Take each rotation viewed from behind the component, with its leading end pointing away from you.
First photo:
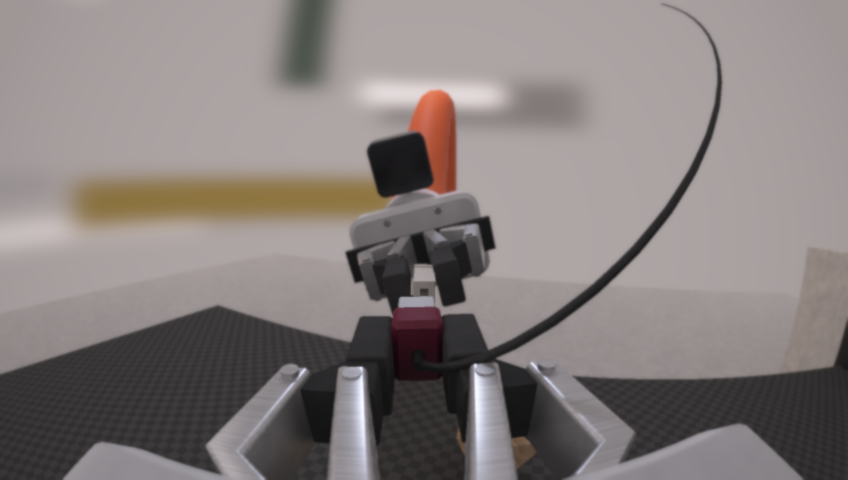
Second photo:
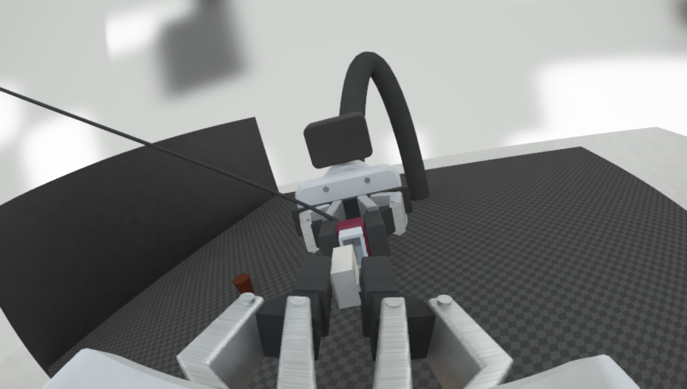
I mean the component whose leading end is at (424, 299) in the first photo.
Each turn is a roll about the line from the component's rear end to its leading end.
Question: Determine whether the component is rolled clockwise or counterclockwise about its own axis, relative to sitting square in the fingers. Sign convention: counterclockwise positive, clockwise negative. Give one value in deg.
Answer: 14
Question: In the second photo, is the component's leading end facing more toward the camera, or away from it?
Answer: away
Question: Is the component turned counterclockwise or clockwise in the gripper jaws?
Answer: counterclockwise
